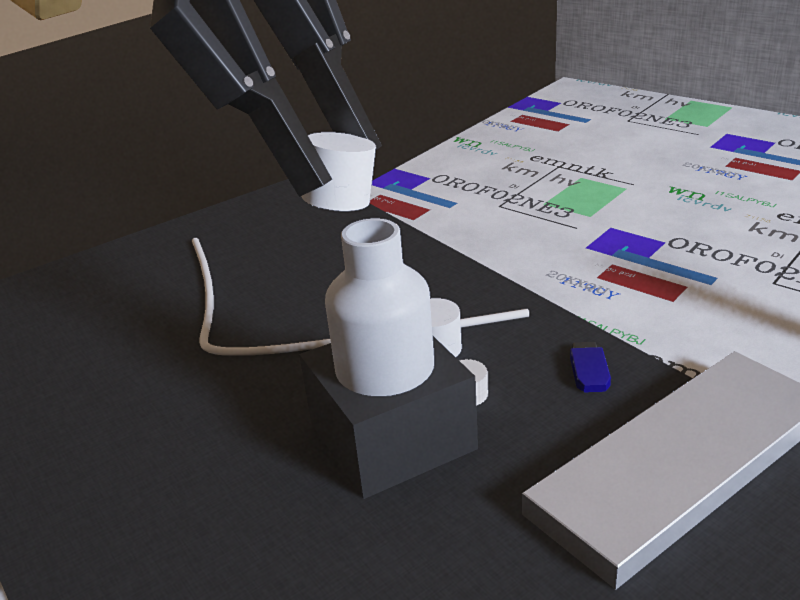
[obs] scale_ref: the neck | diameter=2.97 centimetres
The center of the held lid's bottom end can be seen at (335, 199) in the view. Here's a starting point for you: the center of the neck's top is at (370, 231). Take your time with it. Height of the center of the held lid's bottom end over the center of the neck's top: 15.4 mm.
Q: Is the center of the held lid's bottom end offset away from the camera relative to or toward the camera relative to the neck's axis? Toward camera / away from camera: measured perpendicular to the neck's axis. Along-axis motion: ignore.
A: away
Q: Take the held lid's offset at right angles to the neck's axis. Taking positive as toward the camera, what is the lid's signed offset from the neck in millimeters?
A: -9.0 mm
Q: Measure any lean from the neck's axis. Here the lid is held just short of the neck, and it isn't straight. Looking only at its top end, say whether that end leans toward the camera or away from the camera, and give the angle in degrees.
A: Away from the camera, 6°
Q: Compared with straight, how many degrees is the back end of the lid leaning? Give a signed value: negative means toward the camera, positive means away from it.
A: +6°
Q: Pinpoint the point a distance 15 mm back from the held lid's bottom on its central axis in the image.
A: (338, 170)
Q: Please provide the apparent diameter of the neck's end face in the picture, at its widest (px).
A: 57
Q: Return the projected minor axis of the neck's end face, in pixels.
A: 26
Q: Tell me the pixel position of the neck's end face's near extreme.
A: (372, 244)
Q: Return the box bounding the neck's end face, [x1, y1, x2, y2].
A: [342, 218, 398, 245]
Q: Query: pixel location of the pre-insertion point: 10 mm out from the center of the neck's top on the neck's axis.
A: (368, 213)
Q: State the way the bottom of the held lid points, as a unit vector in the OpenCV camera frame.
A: [-0.12, 0.90, 0.43]
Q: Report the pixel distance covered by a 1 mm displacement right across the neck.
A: 2.0
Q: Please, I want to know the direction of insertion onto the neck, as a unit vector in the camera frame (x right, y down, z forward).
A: [0.07, 0.84, 0.54]
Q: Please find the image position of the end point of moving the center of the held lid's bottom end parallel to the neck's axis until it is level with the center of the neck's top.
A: (339, 226)
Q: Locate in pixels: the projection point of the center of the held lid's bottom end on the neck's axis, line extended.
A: (367, 203)
